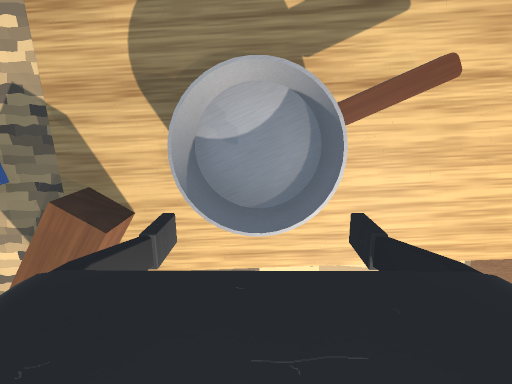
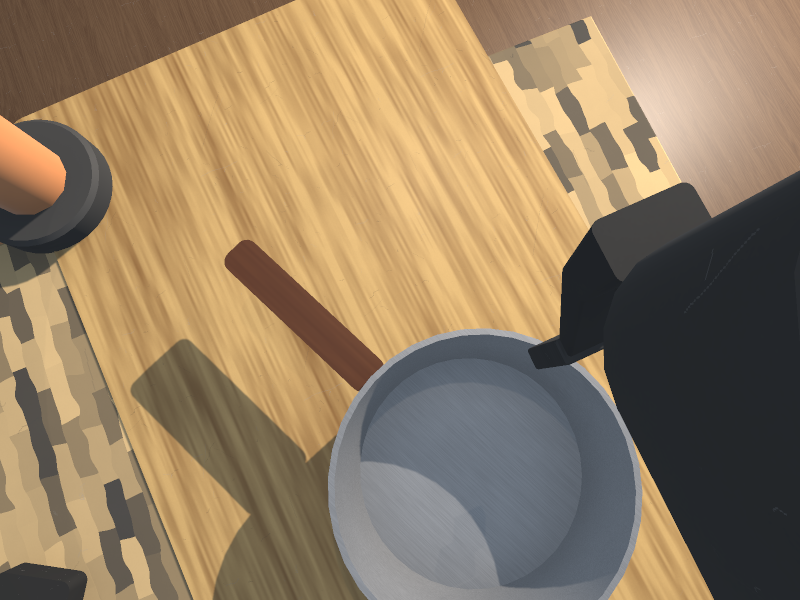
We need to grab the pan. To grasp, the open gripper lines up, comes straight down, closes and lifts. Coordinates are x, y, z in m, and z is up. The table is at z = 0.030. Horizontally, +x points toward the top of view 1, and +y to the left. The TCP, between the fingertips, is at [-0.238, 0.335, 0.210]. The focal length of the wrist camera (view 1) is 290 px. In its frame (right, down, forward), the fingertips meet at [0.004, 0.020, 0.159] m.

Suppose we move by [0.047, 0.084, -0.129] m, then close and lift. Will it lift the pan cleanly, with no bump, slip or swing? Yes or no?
No

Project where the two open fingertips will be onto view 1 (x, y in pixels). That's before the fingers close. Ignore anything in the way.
[124, 133] and [223, 132]

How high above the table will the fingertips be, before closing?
0.051 m
